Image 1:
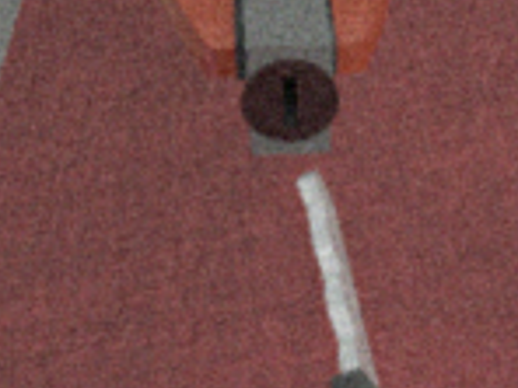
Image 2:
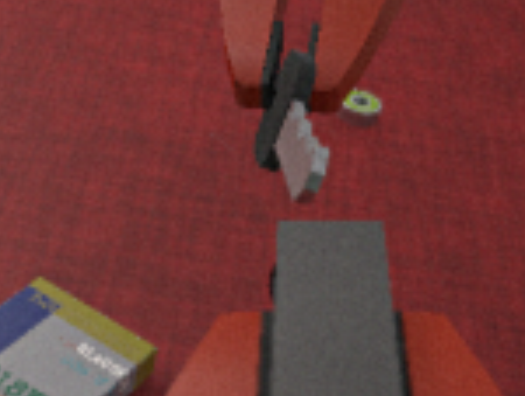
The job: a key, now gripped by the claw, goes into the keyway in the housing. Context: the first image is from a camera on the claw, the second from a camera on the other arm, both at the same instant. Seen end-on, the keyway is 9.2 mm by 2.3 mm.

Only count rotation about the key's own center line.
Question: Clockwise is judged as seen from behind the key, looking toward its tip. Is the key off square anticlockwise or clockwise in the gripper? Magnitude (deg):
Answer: 19 degrees anticlockwise
